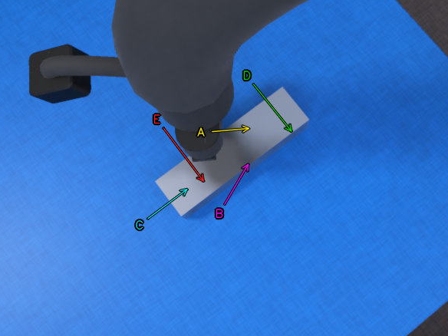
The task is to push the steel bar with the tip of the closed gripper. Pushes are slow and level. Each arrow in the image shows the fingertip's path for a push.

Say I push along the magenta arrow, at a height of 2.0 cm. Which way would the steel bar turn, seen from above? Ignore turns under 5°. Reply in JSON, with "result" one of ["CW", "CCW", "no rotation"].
{"result": "no rotation"}
